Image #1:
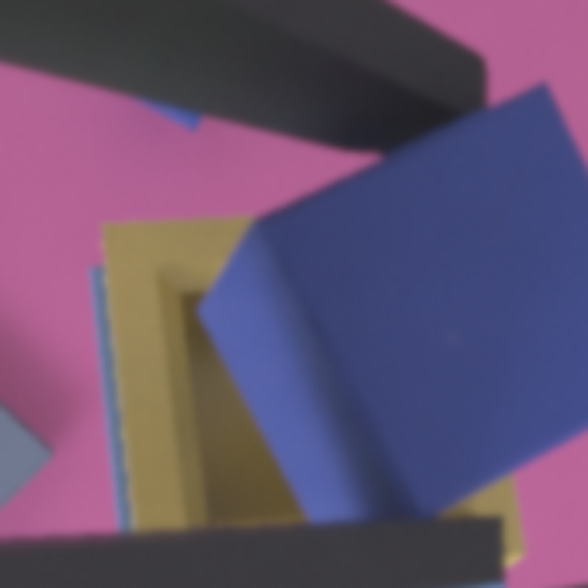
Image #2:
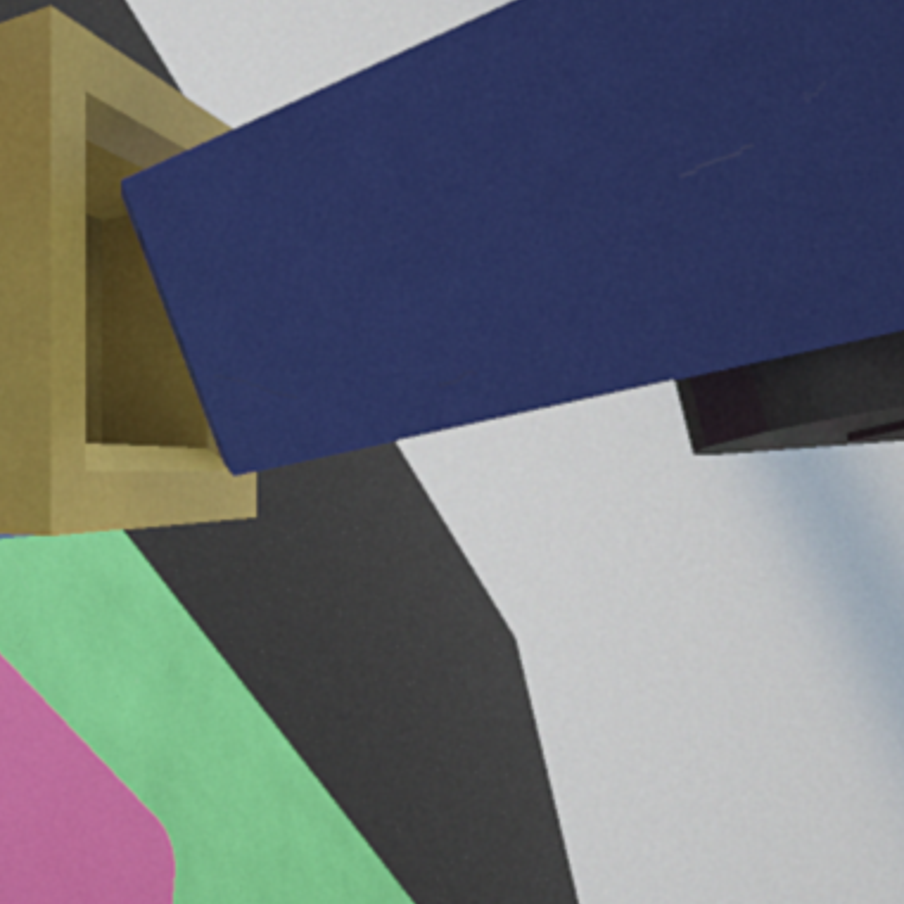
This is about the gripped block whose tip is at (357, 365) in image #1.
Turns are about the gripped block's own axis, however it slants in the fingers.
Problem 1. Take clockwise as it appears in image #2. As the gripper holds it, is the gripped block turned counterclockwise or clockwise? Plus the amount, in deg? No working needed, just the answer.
counterclockwise, 26.0°
